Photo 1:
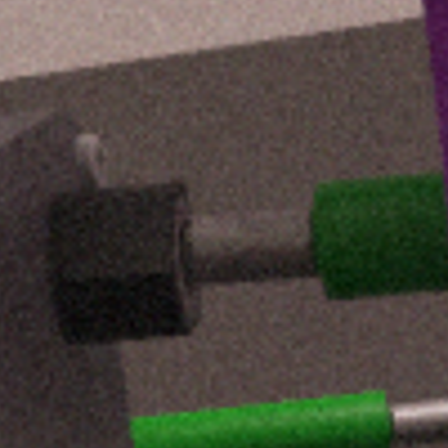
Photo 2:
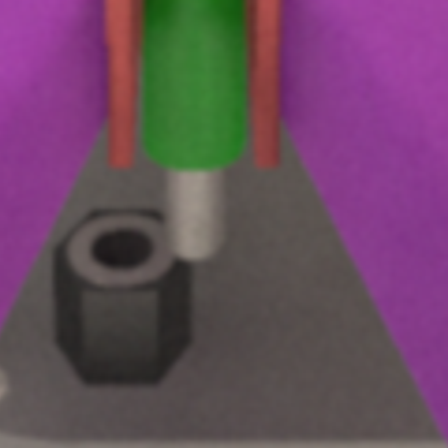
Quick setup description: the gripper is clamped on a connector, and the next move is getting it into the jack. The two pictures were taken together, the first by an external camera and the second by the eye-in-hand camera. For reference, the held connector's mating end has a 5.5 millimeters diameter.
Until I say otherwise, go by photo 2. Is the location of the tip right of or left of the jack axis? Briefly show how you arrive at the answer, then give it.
Tip at (194, 245), jack at (122, 249)
Gap along the axis ≈ 1.5 mm
Pushed straight in, it lands at (194, 259)
Its miss has a component of 71.6 px right
Scale that way ≈ 10.66 px/mm
Offset = 71.6 / 10.66 = 6.7 mm
So: Right

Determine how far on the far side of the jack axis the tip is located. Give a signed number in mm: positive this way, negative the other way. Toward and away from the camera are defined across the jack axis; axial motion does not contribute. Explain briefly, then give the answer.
Photo 2: tip at (194, 245), jack at (122, 249)
Photo 1: tip at (188, 252), jack at (186, 258)
Let g be the gap along the axis, d the offset away from photo 2's camera, and s the offset to the right in photo 2
s ≈ 6.7 mm
In photo 2 it looks 0.0 mm out along the axis: 0.79 g + 0.61 d - 0.02 s = 0.0
In photo 1 it looks -0.5 mm across the axis (down is positive): 0.98 d + 0.18 s = -0.5
Solving: g = 1.5 mm, d = -1.7 mm
So: -1.7

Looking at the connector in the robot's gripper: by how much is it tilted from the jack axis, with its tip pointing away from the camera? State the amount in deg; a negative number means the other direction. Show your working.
Tip at (194, 245)
20 mm back along its center line: (194, 52)
If it were straight, that would be at (194, 52)
The difference has a component of 0.0 px closer to the camera
At about 5.95 px/mm, that's 0.0 / 5.95 = 0.0 mm
Its rear end leans asin(0.0 / 20) = 0° that way
So: 0
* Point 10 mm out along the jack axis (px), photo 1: (307, 248)
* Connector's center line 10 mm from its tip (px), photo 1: (312, 242)
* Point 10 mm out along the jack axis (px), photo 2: (121, 155)
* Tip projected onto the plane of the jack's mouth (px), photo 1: (169, 253)

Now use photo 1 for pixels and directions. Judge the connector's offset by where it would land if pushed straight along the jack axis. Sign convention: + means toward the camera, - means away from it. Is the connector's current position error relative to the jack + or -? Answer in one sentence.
The error is +.
